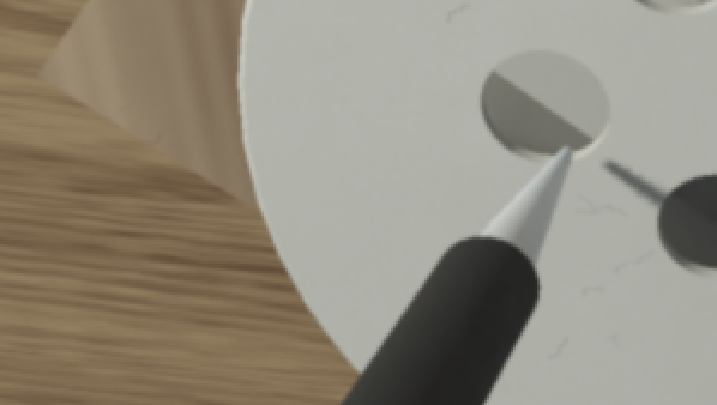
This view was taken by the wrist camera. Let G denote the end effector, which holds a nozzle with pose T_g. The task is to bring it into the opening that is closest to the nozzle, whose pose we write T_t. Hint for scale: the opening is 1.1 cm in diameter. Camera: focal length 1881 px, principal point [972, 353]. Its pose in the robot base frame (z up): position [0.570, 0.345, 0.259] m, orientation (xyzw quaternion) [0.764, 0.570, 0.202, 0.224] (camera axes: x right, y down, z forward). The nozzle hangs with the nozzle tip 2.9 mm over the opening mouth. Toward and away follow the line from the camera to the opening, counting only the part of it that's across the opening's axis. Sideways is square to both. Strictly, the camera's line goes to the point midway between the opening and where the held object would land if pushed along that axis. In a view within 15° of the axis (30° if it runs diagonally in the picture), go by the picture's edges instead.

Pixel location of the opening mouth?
[545, 108]
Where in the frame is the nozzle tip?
[567, 153]
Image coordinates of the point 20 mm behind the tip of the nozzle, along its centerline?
[516, 237]
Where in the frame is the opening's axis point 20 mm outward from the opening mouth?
[511, 228]
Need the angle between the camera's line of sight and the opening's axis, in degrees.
29
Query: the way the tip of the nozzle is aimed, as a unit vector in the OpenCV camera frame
[0.00, -0.42, 0.91]
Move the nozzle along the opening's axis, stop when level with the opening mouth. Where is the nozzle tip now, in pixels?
[571, 136]
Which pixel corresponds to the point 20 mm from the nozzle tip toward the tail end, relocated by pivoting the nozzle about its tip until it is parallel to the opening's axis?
[535, 278]
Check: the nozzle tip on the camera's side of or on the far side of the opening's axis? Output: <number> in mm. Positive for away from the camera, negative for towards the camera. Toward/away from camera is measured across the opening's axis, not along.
2.1
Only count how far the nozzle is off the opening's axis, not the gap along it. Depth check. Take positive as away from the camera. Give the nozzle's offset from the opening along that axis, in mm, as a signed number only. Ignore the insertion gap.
+2.1
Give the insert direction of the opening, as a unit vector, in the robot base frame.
[0.00, 0.00, -1.00]
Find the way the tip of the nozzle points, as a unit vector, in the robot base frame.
[0.18, 0.00, -0.98]
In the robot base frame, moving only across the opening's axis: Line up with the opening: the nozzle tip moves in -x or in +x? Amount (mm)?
3.3 mm -x
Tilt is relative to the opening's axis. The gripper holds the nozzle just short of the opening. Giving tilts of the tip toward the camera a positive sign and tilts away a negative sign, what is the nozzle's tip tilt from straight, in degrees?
-9°
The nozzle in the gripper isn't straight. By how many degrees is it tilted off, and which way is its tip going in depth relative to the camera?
9°, tip away from the camera
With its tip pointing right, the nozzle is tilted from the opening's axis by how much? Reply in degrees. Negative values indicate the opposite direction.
6
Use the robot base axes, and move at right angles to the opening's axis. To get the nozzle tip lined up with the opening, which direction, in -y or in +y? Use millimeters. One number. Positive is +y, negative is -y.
-1.0
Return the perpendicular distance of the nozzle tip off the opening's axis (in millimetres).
3.4
